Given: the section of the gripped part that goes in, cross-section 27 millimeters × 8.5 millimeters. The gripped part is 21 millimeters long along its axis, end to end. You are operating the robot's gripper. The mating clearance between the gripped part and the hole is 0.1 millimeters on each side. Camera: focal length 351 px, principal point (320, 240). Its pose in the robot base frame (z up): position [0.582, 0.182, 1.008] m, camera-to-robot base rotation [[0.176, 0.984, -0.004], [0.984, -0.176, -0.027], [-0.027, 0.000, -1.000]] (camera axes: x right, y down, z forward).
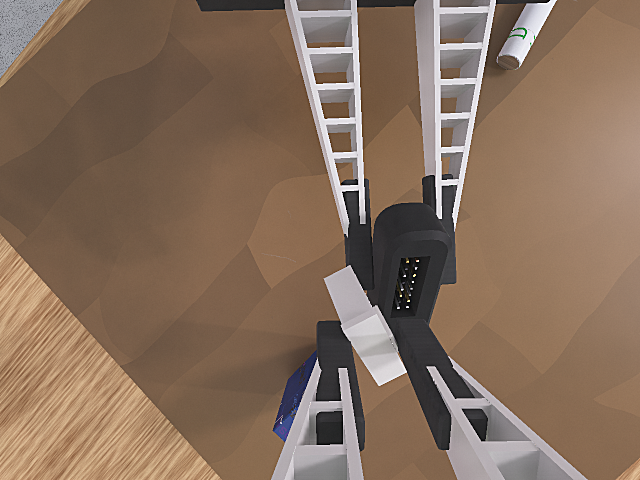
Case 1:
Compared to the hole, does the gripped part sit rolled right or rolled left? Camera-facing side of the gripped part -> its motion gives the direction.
left
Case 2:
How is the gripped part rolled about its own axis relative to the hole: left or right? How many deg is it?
left, 23°
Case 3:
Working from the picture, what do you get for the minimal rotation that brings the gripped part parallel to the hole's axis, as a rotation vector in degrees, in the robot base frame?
[7, 4, -6]
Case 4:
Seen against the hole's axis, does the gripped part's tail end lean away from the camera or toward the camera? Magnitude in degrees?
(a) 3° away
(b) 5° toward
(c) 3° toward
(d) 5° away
c
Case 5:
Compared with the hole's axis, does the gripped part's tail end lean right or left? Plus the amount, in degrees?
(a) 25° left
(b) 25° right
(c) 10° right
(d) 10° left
c
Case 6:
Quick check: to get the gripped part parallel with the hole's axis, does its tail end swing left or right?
left
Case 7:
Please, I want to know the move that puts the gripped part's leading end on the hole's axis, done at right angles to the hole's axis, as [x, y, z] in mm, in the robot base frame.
[0.9, 17.8, -0.8]
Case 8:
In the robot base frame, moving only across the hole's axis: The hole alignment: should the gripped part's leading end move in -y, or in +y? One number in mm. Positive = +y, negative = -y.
18
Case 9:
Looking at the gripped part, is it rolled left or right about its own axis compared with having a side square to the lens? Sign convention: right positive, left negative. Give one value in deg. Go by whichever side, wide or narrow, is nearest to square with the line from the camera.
-3
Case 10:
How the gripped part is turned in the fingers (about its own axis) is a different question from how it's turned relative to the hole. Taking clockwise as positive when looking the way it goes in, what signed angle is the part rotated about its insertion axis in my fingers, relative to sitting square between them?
-23°
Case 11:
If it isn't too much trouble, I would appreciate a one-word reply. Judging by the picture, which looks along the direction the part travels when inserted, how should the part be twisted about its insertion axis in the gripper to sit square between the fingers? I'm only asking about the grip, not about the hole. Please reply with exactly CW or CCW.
CW
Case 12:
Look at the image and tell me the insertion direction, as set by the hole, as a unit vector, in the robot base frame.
[-0.64, 0.00, -0.77]
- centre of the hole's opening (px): (408, 289)
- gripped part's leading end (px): (352, 299)
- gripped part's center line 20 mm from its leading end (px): (376, 351)
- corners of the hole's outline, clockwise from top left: (401, 258), (430, 256), (415, 316), (390, 318)
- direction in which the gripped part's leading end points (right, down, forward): [-0.24, -0.54, 0.81]
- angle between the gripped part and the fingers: 24°
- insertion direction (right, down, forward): [-0.09, -0.63, 0.77]
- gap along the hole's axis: 1 mm
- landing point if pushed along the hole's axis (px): (352, 296)
